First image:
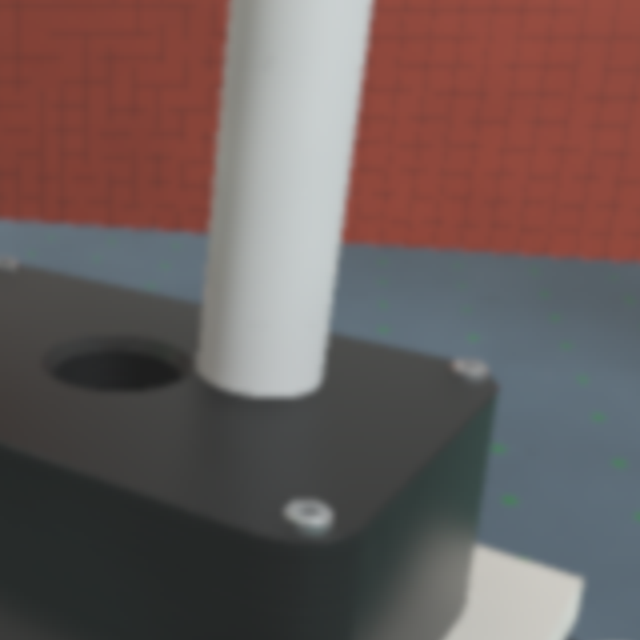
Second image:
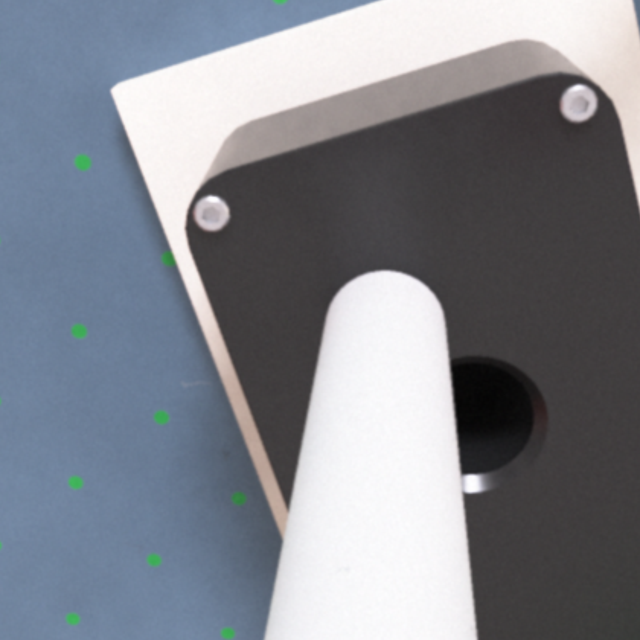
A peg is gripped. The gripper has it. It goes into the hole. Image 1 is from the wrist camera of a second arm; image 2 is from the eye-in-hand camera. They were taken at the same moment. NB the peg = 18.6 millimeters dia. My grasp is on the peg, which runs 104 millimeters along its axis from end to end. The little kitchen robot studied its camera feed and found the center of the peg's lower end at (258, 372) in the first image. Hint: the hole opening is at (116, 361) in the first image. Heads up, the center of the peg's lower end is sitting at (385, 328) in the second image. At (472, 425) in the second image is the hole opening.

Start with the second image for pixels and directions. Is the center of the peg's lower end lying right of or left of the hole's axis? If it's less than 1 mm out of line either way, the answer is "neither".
Left
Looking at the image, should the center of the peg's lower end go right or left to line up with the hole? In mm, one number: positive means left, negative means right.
-12
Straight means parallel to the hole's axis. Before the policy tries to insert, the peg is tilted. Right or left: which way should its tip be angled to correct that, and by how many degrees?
Left, 1.6 degrees
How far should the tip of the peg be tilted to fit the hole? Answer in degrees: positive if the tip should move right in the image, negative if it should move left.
-1.6°
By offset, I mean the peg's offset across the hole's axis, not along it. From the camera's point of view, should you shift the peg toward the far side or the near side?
The far side
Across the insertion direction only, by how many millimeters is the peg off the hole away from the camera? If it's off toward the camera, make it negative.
-19 mm
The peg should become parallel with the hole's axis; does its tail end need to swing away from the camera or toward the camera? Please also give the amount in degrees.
1.7 degrees away
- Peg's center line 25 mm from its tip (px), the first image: (276, 214)
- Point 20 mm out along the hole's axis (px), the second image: (484, 485)
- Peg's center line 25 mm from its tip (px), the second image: (382, 390)
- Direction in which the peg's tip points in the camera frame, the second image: [0.03, -0.34, 0.94]
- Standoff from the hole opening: 1 mm
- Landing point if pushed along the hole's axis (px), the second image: (385, 327)
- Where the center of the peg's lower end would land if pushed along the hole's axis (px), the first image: (258, 375)
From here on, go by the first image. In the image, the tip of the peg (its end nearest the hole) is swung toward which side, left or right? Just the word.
left
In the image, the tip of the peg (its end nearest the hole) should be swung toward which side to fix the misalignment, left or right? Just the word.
right
